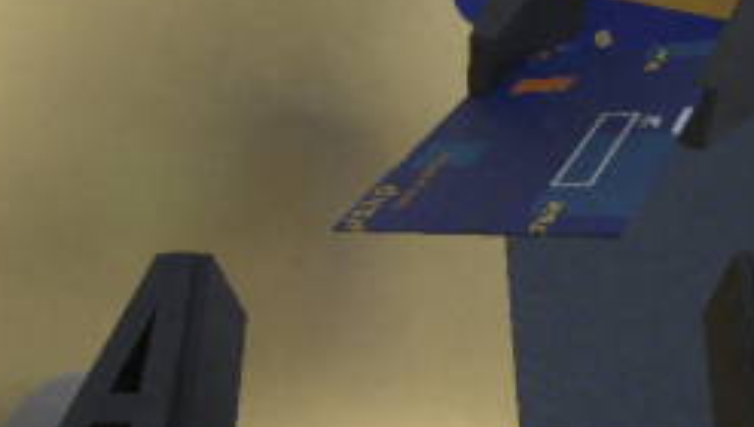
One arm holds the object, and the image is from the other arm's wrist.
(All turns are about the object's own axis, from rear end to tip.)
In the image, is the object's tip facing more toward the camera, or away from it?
toward

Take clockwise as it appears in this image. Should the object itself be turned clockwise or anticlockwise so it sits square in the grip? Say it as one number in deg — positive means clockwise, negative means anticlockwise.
+15.8
